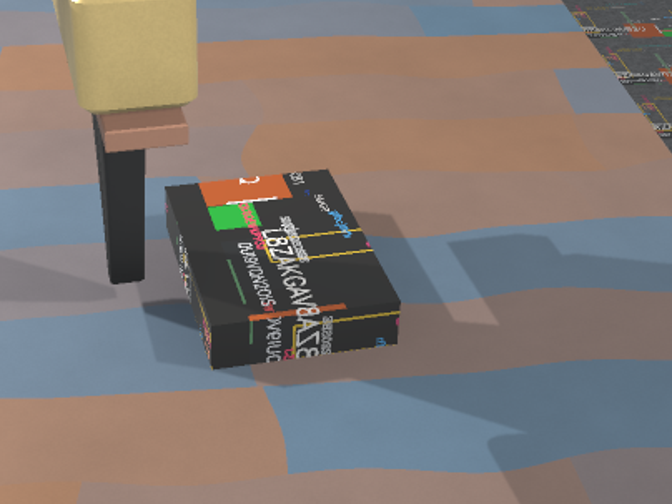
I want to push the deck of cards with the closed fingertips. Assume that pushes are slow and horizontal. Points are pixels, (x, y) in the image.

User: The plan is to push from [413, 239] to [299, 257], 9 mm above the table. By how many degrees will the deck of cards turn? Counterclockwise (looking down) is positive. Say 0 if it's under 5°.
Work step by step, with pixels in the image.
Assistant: In the image, it goes mostly left.
The center of mass is at [274, 261].
The push's line passes through the center of mass.
Pushing left, through the center of mass, slides it with almost no turn.
Answer: 0
